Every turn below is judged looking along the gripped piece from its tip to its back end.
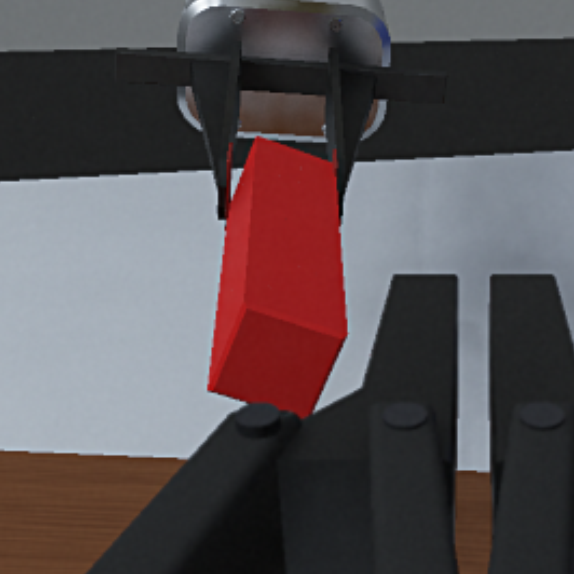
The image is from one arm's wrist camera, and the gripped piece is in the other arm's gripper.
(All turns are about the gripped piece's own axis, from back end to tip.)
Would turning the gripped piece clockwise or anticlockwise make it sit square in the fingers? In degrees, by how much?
Anticlockwise, 18 degrees
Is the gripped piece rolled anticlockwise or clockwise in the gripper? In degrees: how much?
Clockwise, 18 degrees
